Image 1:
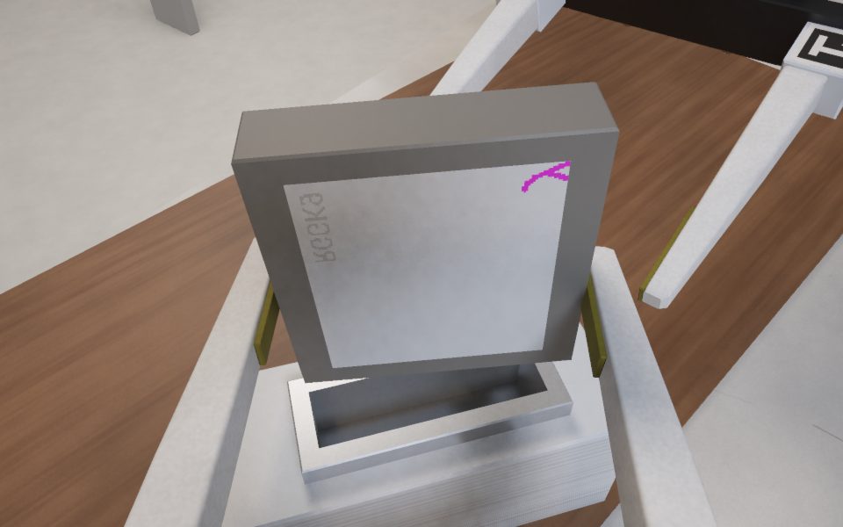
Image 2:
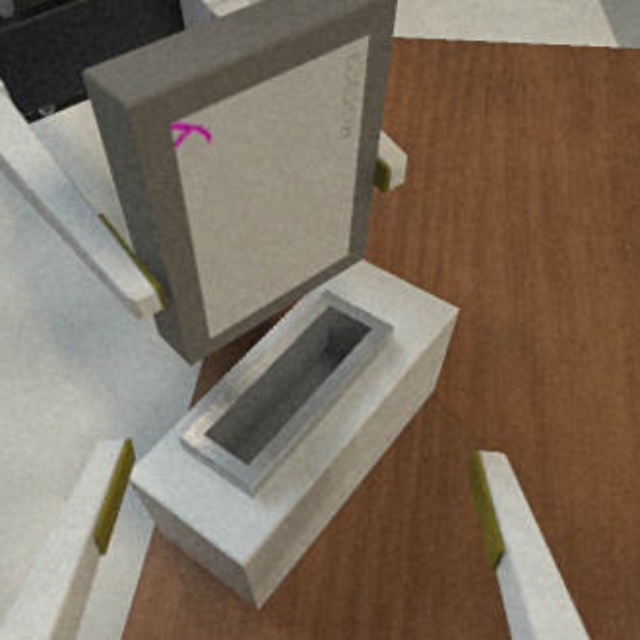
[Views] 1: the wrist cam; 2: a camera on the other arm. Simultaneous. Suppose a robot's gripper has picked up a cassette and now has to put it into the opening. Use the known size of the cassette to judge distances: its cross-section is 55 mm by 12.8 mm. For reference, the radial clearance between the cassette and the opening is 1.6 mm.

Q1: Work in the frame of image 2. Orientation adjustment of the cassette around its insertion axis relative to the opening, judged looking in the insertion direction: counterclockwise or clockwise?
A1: counterclockwise
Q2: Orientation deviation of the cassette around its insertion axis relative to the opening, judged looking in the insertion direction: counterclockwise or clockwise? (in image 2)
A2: clockwise
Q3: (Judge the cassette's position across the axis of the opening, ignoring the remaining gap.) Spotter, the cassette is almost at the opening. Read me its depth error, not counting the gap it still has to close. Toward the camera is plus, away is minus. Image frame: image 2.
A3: -5.1 mm
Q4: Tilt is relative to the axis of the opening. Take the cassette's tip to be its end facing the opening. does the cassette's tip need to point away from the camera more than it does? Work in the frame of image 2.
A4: yes
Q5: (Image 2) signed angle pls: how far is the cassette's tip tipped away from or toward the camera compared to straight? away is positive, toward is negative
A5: -2°
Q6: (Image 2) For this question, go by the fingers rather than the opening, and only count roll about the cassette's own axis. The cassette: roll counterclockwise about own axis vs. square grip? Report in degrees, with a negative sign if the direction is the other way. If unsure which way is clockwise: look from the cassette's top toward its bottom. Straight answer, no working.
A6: 6
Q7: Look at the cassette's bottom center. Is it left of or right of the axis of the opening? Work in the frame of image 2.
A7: Left
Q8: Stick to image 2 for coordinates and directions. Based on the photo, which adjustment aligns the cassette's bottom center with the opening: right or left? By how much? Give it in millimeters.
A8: Right, 5.0 mm
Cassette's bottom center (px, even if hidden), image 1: (435, 347)
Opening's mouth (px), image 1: (428, 391)
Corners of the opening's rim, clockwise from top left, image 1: (308, 392), (524, 341), (547, 390), (318, 448)
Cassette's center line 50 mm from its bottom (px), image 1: (424, 159)
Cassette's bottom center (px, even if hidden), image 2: (266, 295)
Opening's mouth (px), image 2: (291, 379)
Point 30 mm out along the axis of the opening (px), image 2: (287, 304)
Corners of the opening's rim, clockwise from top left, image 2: (329, 304), (372, 328), (248, 465), (203, 434)
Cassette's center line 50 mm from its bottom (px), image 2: (253, 76)
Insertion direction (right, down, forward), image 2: [0.04, 0.47, 0.88]
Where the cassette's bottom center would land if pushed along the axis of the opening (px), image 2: (273, 366)
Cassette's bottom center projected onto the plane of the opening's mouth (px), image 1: (434, 415)
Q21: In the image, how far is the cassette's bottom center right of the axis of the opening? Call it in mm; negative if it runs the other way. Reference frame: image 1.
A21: 1.7
